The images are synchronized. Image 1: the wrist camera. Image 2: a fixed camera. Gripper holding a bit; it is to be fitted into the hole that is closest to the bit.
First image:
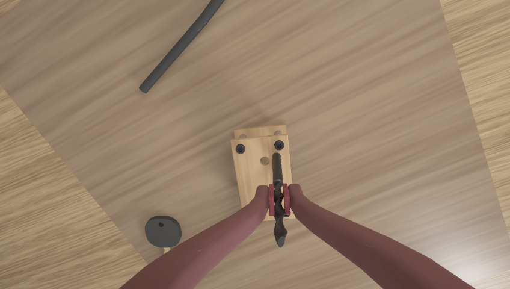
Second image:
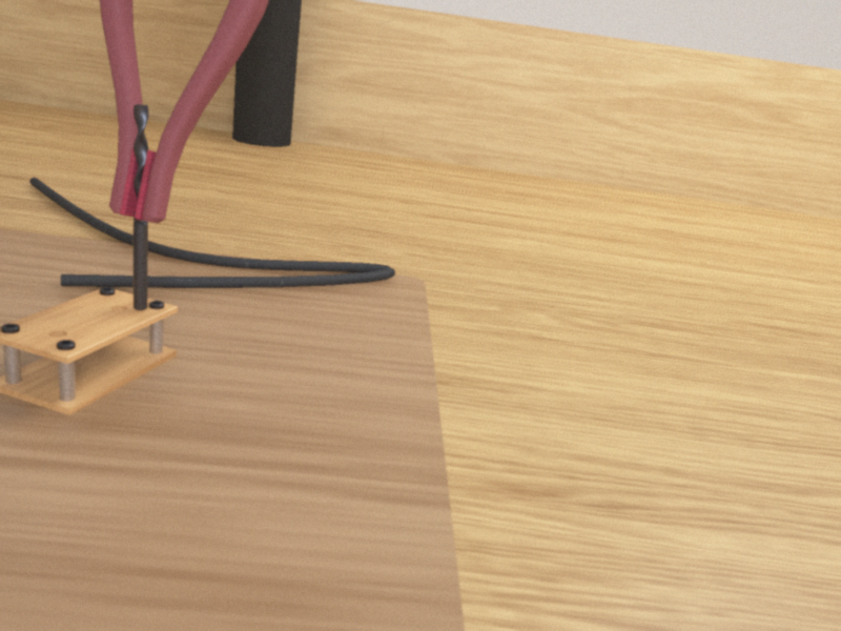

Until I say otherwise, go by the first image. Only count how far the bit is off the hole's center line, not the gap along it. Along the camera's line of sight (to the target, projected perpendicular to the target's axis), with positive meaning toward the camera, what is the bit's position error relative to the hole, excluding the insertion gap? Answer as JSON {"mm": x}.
{"mm": 3}

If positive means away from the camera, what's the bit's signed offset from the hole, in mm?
-3 mm

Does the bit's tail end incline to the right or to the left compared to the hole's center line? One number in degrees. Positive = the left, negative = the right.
0.0

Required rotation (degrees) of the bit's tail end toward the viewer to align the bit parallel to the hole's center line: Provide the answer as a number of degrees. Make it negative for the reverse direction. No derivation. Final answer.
0.0

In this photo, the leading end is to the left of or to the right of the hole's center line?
right
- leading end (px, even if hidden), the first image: (276, 156)
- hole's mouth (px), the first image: (264, 161)
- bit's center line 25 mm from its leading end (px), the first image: (277, 176)
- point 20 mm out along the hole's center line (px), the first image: (264, 176)
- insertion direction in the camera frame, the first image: [0.05, -0.36, 0.93]
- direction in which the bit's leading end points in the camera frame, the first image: [0.05, -0.36, 0.93]
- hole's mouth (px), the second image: (119, 308)
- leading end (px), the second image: (140, 308)
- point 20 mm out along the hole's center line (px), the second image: (118, 257)
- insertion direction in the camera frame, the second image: [-0.13, 0.93, 0.35]
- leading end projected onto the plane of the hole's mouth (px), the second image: (140, 310)
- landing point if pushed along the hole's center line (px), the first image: (276, 155)

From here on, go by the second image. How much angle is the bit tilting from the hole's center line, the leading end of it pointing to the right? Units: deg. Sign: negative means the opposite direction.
0.0
